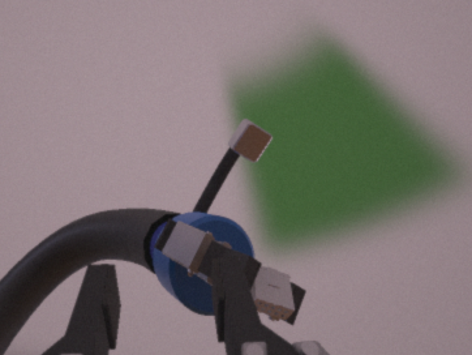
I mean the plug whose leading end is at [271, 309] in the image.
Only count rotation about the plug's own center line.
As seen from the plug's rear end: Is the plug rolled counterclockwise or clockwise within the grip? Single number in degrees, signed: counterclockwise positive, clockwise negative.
-16.2
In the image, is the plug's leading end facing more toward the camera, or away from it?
toward
